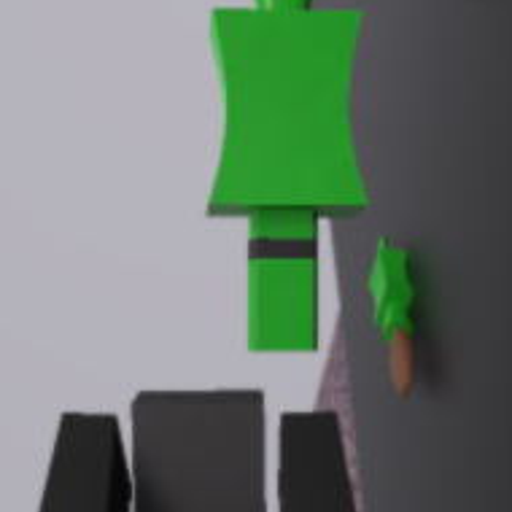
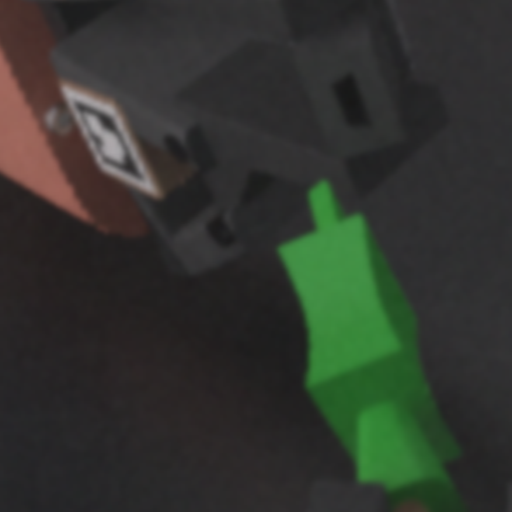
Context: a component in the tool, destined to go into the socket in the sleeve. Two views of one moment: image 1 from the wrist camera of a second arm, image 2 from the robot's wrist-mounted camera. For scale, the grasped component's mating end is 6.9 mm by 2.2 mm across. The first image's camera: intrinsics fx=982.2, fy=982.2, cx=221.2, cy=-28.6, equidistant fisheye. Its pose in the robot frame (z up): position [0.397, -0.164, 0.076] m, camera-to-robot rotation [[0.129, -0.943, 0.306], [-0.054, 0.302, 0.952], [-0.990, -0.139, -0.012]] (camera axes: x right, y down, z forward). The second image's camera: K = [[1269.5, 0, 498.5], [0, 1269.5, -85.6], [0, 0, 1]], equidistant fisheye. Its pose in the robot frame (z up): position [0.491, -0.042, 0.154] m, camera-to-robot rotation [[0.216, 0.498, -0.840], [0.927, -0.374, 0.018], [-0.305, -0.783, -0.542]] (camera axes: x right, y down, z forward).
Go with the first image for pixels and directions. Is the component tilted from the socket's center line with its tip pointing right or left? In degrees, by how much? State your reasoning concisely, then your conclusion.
Tip at [284, 351]
30 mm back along its center line: [283, 56]
If it were straight, that would be at [276, 46]
The difference has a component of 8.5 px right
At about 9.9 px/mm, that's 8.5 / 9.9 = 0.9 mm
Its tail end leans asin(0.9 / 30) = 2° that way, so its tip points left
Final answer: left, 2°

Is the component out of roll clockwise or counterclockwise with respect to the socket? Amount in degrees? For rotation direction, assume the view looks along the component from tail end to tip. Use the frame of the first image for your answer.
counterclockwise, 4°

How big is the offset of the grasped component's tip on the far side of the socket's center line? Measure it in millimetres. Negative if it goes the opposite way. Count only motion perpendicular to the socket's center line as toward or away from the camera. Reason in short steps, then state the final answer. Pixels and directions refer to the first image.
The first image: tip at [284, 351], socket at [199, 396]
The second image: tip at [328, 205], socket at [351, 102]
Let g be the gap along the axis, d the offset away from the first image's camera, and s the offset to the right in the first image
s ≈ 8.4 mm
In the first image it looks 4.2 mm out along the axis: 0.99 g + 0.17 d - 0.01 s = 4.2
In the second image it looks -3.0 mm across the axis (right is positive): 0.96 d + 0.29 s = -3.0
Solving: g = 5.3 mm, d = -5.7 mm
Final answer: -5.7

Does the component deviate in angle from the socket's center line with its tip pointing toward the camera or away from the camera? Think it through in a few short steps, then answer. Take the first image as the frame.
If it were straight, the component would be seen about 83° from end-on
It's seen about 90° from end-on
Its tail end leans 90 - 83 = 7° away from the camera, so its tip points toward the camera
Final answer: toward
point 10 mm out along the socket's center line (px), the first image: [197, 301]
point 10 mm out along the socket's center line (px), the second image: [353, 154]
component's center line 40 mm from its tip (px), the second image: [402, 476]
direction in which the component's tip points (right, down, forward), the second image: [-0.26, -0.37, 0.89]
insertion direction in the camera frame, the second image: [-0.13, -0.39, 0.91]
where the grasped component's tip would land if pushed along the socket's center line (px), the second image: [327, 177]
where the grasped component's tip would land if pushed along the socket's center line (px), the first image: [284, 404]

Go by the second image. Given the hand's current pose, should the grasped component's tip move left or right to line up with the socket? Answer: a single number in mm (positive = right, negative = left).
+2.8

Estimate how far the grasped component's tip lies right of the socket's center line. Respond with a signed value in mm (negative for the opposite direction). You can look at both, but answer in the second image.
-2.8

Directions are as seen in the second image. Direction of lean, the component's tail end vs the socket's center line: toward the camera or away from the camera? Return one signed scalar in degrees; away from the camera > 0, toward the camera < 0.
-1
